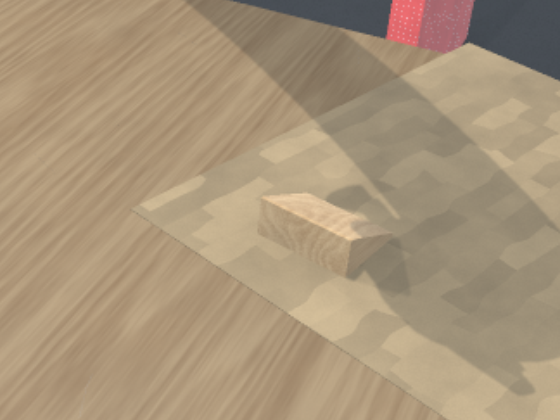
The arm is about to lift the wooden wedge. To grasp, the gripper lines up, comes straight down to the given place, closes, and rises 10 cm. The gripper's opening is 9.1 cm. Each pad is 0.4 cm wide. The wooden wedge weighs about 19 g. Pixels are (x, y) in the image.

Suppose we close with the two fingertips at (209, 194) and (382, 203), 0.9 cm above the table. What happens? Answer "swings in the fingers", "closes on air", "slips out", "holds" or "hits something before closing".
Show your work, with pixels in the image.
Way in: clear.
The fingers overlap it by 0.4 cm from their tips.
They meet a corner or a slope.
That's too steep for friction to hold.
Answer: slips out
